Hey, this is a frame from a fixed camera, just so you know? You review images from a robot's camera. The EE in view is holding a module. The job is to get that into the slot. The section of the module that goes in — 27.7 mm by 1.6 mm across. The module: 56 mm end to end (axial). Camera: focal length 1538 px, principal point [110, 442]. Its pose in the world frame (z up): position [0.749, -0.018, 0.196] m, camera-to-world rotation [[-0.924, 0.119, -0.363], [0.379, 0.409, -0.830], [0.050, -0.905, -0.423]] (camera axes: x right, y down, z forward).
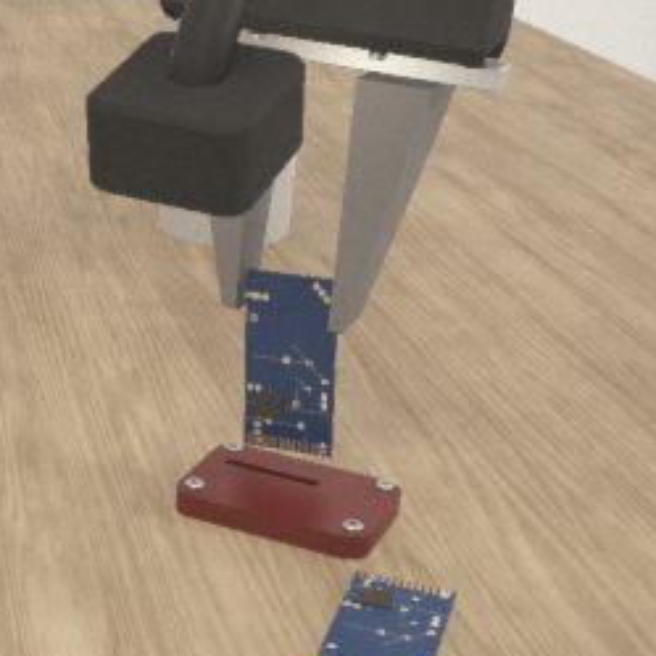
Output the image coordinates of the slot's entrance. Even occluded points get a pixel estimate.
[271, 472]
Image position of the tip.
[287, 449]
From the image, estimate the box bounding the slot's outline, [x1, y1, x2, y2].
[224, 458, 320, 486]
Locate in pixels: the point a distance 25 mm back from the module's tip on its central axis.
[289, 373]
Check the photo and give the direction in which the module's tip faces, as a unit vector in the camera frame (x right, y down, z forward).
[0.02, 0.91, 0.42]
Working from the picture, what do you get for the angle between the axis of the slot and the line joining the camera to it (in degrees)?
64.3
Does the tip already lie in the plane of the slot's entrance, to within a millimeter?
no
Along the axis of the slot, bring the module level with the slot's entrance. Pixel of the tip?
[285, 467]
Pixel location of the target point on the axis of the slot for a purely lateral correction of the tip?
[273, 454]
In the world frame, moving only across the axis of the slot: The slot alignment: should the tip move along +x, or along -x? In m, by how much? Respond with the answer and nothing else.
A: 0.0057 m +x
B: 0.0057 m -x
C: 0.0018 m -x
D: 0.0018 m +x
A
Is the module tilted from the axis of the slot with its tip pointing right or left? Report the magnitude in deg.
4.1° right
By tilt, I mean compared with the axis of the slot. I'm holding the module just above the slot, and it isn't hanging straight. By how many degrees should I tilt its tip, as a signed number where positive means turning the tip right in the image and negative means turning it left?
-4.1°
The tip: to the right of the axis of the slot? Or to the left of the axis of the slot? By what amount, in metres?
0.0040 m right
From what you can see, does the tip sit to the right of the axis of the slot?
yes
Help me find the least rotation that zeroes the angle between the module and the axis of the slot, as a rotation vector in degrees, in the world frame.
[-2, -4, 0]
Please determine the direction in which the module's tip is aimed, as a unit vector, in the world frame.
[-0.07, 0.03, -1.00]
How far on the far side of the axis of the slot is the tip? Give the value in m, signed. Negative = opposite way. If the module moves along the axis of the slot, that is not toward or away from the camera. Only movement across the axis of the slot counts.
0.0044
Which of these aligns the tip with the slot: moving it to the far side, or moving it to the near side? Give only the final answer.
near side
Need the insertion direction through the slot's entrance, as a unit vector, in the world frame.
[0.00, 0.00, -1.00]
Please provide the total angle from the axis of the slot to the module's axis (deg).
4.2
